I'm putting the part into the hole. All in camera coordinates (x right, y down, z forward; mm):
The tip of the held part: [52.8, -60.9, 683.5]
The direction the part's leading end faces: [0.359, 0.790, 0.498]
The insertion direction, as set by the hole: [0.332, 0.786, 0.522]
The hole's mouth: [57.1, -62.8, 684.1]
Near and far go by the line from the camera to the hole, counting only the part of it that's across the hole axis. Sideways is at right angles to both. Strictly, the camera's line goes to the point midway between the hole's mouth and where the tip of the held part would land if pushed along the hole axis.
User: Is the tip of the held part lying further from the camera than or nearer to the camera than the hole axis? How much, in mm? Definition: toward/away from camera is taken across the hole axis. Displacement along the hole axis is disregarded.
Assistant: nearer, 1 mm
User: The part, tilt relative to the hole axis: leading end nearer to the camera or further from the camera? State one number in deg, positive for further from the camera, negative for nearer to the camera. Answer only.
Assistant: -1
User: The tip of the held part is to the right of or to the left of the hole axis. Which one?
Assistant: left
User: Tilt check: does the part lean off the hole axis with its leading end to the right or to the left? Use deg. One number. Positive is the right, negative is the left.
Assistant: +2
